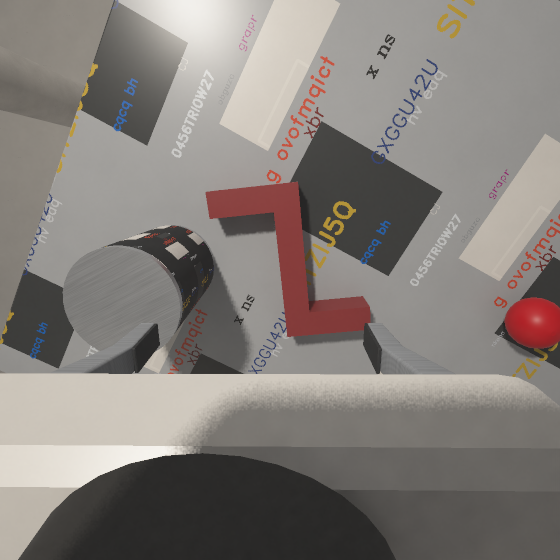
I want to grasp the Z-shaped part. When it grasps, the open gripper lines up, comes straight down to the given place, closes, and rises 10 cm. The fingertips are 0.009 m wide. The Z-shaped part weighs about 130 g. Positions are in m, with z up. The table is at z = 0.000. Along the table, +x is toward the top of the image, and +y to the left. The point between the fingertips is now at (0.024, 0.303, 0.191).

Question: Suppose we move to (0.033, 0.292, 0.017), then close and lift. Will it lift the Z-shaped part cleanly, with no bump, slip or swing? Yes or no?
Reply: Yes

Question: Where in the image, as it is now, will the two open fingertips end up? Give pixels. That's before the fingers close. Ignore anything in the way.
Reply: (241, 239) and (334, 238)

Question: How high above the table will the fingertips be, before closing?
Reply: 0.017 m

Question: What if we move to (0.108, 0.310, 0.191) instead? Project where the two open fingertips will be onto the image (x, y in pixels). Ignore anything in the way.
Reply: (111, 92) and (357, 89)

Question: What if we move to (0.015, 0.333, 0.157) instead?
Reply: (123, 320) and (284, 320)

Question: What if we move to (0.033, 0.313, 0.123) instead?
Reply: (181, 267) and (321, 267)

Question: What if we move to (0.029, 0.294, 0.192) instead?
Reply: (180, 323) and (389, 322)

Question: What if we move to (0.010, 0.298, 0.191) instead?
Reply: (173, 366) and (372, 366)

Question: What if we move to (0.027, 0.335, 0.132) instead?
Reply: (138, 282) and (281, 281)

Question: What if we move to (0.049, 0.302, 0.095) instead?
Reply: (209, 233) and (335, 233)

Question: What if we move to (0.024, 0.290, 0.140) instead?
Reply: (217, 293) and (367, 293)
